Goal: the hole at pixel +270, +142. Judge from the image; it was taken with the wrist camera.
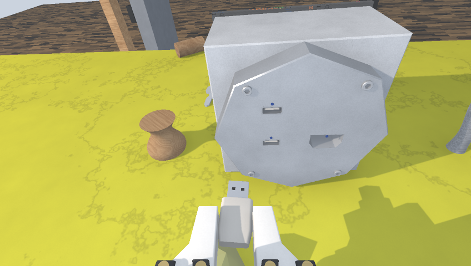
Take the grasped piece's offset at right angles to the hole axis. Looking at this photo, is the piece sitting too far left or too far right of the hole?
It's sitting too far left.
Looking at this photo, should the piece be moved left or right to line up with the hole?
It should be moved right.
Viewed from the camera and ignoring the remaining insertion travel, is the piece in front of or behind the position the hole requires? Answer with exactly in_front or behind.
in_front
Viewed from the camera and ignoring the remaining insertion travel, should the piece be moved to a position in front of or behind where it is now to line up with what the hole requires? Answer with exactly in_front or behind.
behind
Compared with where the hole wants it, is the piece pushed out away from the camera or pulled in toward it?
Pulled in
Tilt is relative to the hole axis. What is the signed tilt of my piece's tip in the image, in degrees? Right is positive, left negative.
1.9°
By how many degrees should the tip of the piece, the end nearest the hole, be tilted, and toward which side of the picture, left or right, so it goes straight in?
1.9° to the left
